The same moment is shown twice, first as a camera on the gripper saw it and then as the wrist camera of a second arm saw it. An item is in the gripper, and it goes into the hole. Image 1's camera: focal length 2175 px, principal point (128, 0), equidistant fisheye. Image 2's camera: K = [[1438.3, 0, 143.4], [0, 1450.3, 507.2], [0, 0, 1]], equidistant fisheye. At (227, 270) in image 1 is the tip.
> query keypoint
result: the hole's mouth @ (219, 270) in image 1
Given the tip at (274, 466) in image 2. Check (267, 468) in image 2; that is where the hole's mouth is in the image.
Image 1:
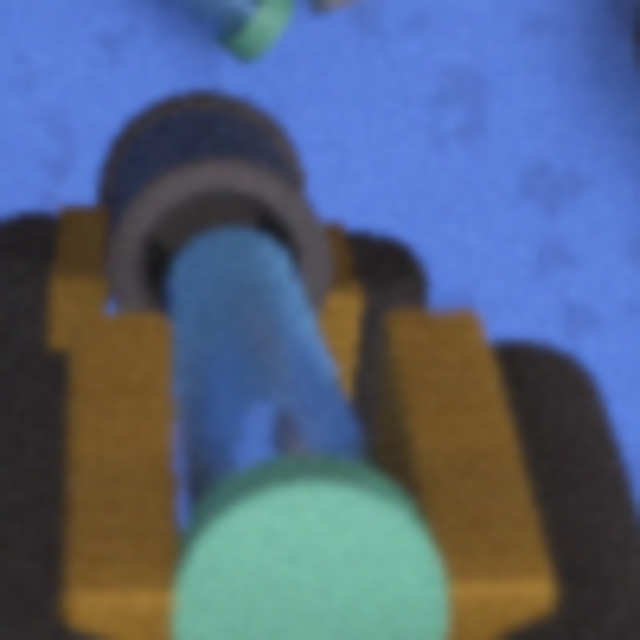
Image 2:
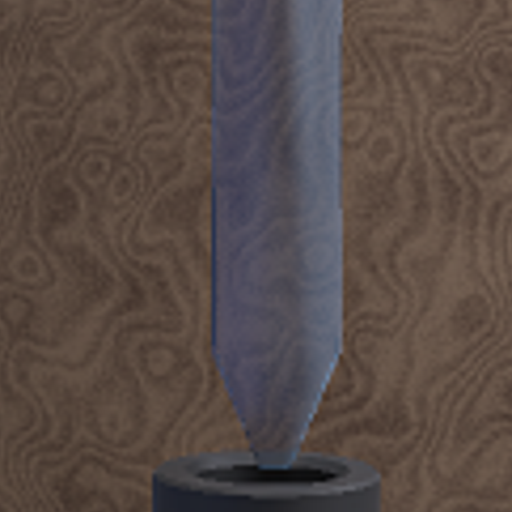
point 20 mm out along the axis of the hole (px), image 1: (229, 314)
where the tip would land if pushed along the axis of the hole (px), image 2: (274, 468)
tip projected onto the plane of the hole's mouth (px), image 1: (227, 270)
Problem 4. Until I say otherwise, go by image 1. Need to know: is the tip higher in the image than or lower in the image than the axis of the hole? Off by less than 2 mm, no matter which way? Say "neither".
neither
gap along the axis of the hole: 0.2 mm
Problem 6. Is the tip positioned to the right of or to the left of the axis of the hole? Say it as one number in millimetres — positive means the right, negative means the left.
0.7
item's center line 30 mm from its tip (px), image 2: (276, 129)
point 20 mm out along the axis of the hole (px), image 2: (268, 244)
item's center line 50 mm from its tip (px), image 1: (259, 404)
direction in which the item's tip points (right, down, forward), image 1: [0.00, -0.06, 1.00]
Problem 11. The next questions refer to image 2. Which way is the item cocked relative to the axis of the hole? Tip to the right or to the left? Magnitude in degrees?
0°
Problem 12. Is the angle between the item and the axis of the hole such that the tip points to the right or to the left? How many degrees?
0°
